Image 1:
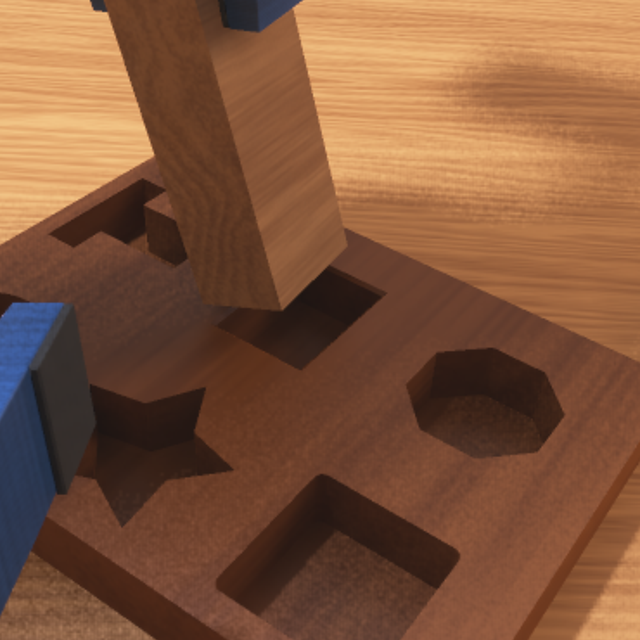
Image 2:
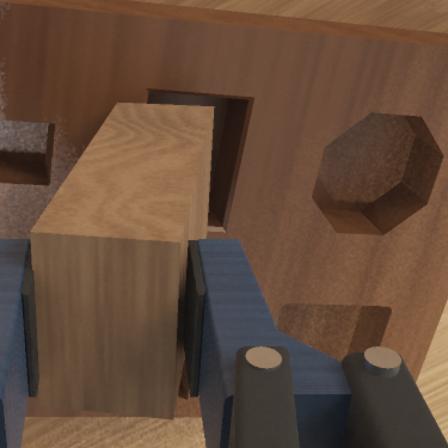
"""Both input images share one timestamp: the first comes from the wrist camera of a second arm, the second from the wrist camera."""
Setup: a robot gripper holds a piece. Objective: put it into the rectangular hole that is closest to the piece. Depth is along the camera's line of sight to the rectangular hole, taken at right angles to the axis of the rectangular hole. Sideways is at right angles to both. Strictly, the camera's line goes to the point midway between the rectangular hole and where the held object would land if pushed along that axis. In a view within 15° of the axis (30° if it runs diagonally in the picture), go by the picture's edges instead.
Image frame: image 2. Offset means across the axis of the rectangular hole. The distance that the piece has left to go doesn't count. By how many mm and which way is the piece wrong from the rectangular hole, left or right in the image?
6.1 mm left
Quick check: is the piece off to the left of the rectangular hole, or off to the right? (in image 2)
It's off to the left.
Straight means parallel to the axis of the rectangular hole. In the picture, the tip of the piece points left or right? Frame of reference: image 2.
right
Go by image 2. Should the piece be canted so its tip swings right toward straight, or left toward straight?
Left
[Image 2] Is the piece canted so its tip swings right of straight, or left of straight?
Right
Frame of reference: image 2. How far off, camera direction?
5.2 mm too close to the camera.
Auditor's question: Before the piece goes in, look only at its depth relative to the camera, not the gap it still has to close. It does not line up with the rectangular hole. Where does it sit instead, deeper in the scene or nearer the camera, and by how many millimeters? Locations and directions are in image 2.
Nearer the camera, 5.2 mm
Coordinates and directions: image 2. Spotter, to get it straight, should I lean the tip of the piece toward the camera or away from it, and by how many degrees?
Toward the camera, 12°
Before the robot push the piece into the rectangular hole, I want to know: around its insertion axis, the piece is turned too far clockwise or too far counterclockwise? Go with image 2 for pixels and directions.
Too far counterclockwise
